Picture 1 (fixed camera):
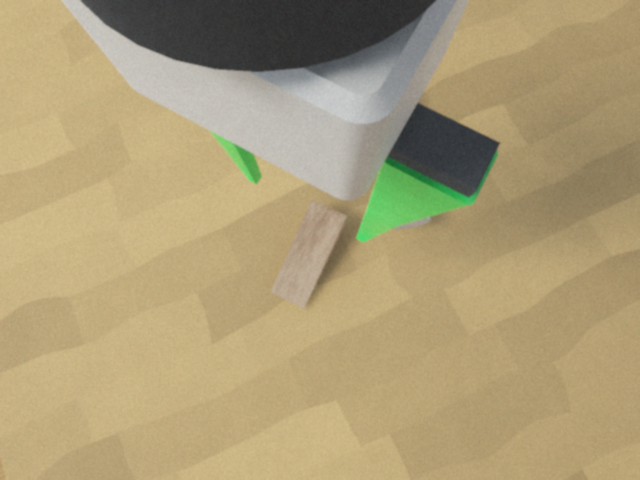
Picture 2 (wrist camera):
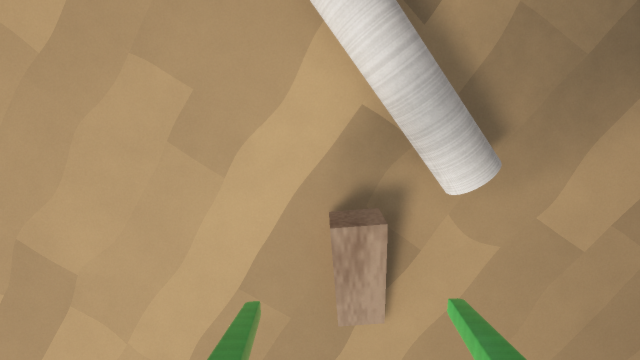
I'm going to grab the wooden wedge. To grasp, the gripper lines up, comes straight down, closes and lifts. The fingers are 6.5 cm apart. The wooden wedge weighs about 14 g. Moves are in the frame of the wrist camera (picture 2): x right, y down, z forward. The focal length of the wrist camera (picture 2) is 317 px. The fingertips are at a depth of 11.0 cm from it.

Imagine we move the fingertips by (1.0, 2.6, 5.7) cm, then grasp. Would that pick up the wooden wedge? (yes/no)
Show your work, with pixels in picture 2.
Open fingertips: (300, 313) and (423, 311)
Their height above the table: 1.0 cm
Way in: clear.
Between the pads: nothing. They close 0.1 cm short of it.
Answer: no
